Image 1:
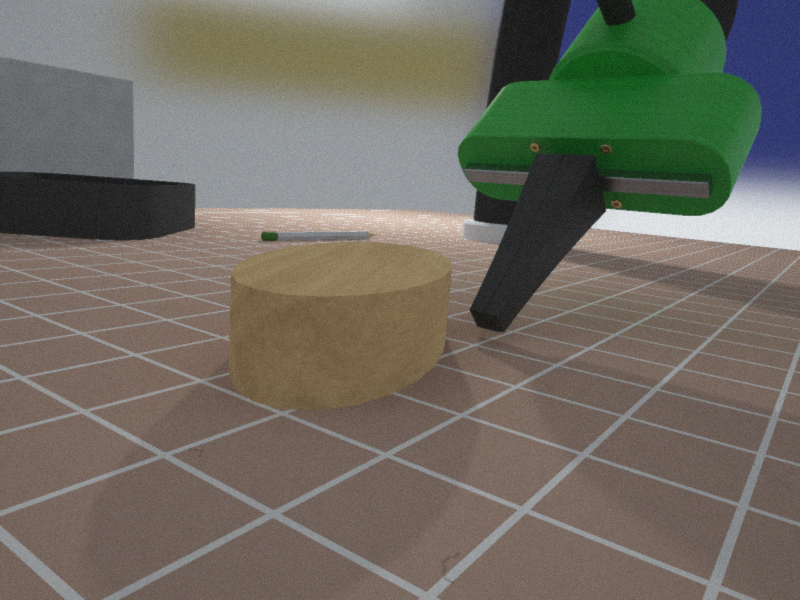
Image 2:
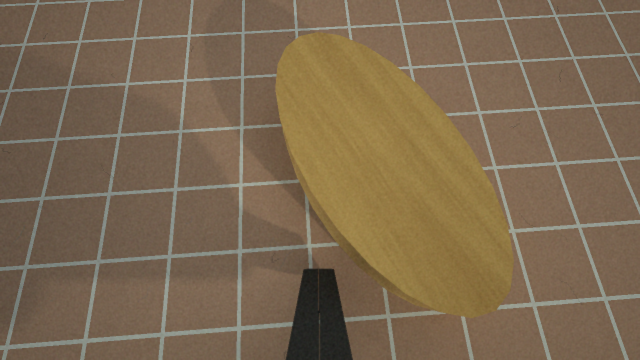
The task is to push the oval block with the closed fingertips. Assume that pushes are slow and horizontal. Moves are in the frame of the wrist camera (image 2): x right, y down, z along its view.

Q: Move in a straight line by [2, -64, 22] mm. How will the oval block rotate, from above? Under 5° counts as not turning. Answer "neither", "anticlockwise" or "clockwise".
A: clockwise

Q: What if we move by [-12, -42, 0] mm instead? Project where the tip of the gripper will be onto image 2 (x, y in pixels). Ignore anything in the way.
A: [292, 180]
